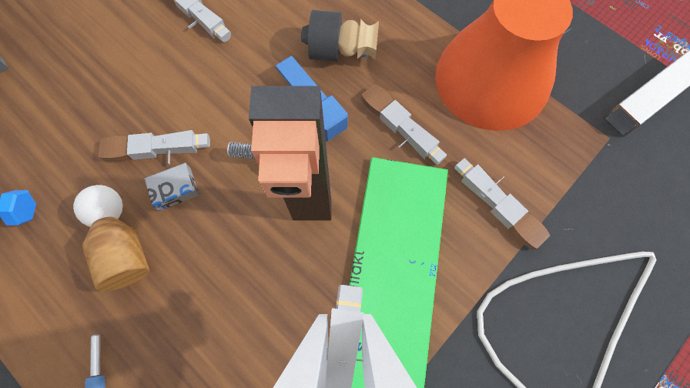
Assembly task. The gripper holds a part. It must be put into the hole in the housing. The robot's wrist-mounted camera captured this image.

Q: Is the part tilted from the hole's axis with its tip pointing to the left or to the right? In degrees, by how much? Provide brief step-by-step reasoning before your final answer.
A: Tip at [350, 286]
20 mm back along its center line: [342, 356]
If it were straight, that would be at [351, 357]
The difference has a component of 9.1 px to the left
At about 3.47 px/mm, that's 9.1 / 3.47 = 2.6 mm
Its rear end leans asin(2.6 / 20) = 7° that way, so its tip points to the right
=> right, 7°
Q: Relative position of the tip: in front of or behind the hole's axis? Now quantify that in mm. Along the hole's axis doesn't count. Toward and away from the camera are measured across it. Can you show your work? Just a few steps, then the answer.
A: Tip at [350, 286], hole at [285, 190]
Gap along the axis ≈ 24.4 mm
Pushed straight in, it lands at [350, 209]
Its miss has a component of 17.6 px away from the viewer
Scale that way ≈ 1.02 px/mm
Offset = 17.6 / 1.02 = 17.3 mm
=> behind, 17.3 mm
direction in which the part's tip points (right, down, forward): [0.13, -0.94, 0.32]
